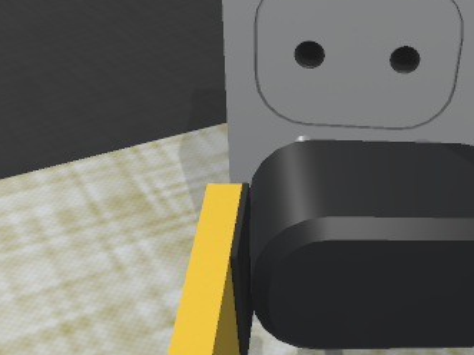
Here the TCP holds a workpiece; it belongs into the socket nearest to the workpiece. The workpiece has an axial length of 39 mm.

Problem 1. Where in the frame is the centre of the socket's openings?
(357, 57)

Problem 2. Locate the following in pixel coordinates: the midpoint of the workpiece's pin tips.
(363, 147)

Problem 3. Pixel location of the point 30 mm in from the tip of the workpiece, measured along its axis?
(395, 253)

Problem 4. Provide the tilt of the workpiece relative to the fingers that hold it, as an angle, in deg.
9°

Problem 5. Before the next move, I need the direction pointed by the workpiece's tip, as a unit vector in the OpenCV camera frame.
[-0.12, -0.55, 0.83]

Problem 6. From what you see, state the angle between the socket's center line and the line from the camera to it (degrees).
27°

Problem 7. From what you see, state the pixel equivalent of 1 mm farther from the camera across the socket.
4.6

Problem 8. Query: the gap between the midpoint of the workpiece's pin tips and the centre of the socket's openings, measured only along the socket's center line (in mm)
36.4 mm

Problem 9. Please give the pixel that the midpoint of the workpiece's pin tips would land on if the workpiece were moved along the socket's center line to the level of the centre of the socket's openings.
(360, 47)

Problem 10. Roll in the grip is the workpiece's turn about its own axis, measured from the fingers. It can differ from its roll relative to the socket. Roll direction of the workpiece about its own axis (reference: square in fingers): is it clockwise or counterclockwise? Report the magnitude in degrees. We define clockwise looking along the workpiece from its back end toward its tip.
Clockwise, 4°

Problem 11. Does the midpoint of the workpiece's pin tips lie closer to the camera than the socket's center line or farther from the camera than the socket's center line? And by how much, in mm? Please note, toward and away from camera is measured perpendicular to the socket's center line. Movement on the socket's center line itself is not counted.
Closer, 2.2 mm

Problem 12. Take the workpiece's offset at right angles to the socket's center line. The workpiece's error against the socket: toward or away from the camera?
Toward

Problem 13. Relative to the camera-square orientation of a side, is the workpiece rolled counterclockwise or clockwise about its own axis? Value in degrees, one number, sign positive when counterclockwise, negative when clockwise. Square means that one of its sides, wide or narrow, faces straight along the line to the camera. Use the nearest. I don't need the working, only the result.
-21

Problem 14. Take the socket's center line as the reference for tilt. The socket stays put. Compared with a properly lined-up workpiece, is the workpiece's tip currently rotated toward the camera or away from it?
The tip is rotated 5° away from the camera.

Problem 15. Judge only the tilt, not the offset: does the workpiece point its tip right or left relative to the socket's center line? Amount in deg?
Left, 7°

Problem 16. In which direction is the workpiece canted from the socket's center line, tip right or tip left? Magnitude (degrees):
Left, 7°

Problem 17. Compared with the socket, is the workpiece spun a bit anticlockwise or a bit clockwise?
clockwise

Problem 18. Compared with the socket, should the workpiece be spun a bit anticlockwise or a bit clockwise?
anticlockwise
